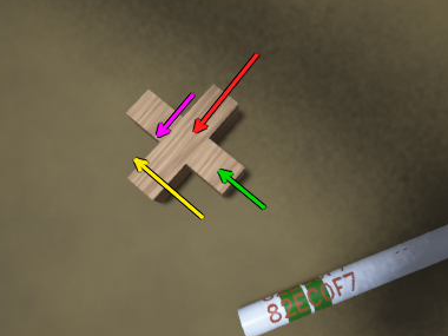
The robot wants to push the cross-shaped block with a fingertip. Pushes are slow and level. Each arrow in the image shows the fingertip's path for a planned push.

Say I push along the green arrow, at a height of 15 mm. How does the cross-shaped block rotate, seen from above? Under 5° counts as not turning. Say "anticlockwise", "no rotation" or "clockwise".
no rotation
